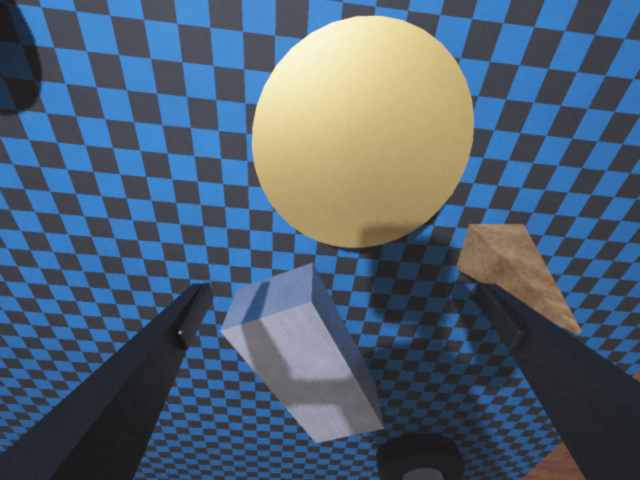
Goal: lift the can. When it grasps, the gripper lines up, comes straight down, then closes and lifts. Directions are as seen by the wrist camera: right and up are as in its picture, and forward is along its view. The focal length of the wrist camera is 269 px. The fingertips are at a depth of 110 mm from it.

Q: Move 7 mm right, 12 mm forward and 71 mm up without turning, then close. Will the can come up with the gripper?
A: Yes

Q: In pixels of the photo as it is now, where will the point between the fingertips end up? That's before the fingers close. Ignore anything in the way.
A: [357, 127]

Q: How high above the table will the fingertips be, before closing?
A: 12 mm
